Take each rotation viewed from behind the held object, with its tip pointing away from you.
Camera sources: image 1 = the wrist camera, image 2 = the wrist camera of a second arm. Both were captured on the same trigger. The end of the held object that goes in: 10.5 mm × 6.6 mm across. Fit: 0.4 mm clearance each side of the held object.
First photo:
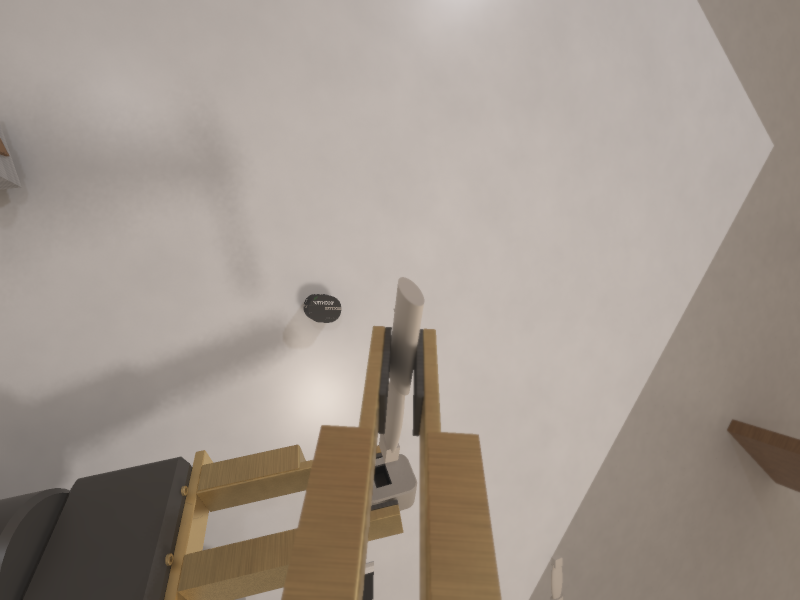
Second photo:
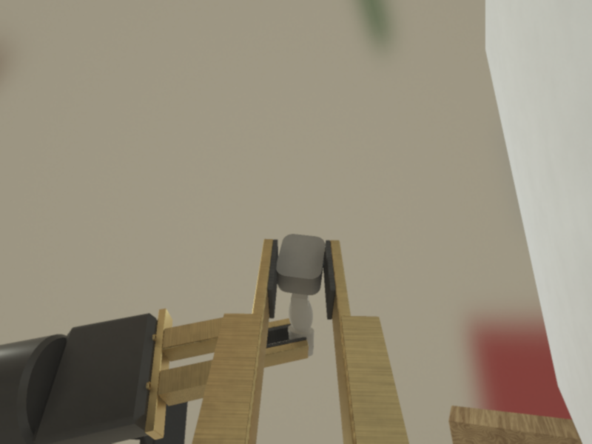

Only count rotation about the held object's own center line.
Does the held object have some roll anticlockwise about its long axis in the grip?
yes
